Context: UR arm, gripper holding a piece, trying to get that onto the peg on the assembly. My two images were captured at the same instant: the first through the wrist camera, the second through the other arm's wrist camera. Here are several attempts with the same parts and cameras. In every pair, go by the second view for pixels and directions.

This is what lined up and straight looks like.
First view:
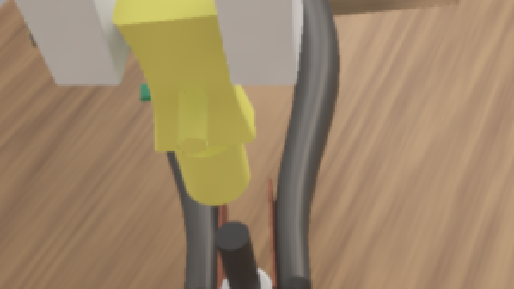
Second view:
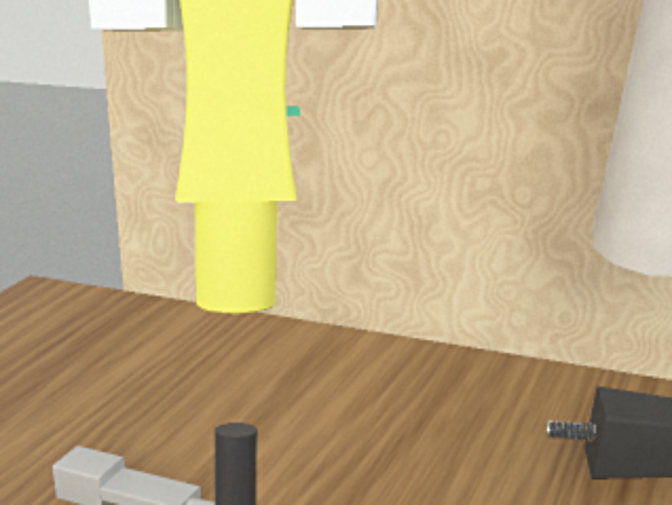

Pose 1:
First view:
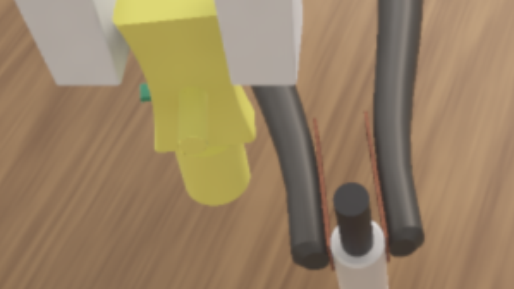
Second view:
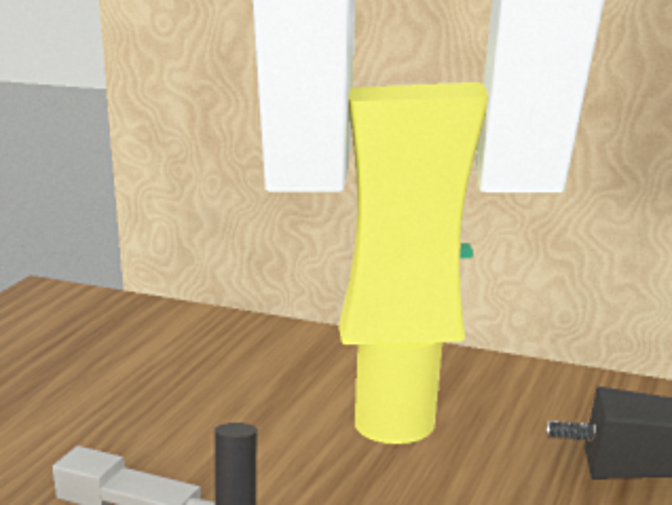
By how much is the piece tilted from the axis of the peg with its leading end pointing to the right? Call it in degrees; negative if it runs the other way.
1
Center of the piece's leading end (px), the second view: (394, 425)
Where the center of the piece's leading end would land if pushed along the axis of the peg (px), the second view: (392, 443)

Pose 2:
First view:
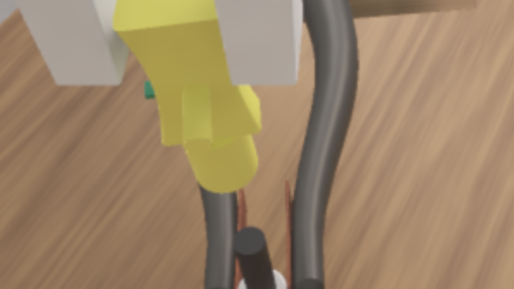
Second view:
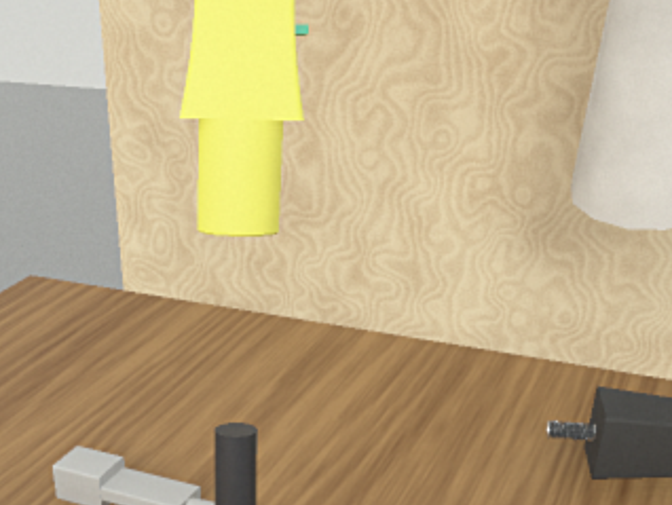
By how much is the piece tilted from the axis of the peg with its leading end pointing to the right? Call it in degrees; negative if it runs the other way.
-1
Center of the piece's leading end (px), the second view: (238, 232)
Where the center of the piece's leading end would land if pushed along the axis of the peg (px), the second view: (237, 427)
